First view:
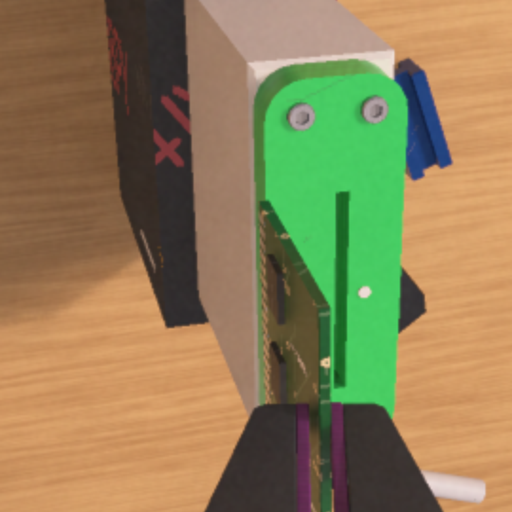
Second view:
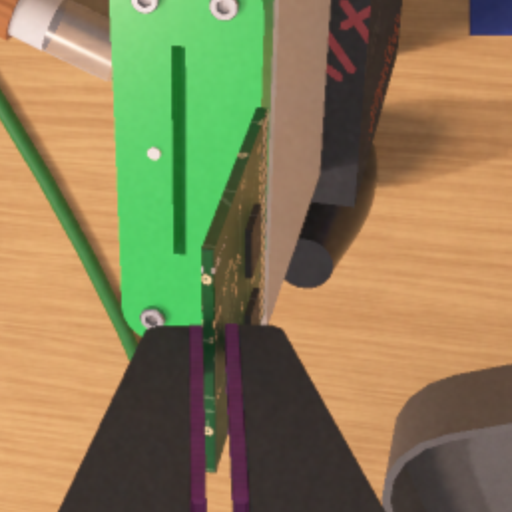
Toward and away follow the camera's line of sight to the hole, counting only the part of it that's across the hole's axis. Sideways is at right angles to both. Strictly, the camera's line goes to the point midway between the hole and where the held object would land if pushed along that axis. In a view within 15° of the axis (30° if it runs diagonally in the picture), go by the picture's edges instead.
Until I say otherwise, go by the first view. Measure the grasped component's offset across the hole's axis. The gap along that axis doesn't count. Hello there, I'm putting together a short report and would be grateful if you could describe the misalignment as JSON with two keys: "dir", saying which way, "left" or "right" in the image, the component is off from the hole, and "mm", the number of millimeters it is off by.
{"dir": "left", "mm": 11.2}
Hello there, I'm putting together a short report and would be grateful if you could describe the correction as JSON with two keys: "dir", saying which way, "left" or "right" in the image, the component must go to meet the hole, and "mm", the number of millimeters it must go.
{"dir": "right", "mm": 11.2}
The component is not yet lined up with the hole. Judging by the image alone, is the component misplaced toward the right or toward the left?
Toward the left
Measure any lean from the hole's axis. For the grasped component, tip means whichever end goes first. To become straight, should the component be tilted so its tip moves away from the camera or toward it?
It should be tilted so its tip moves toward the camera.
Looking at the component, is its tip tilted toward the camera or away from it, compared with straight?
away
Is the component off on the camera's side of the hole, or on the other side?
the camera's side
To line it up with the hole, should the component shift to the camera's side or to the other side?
the other side
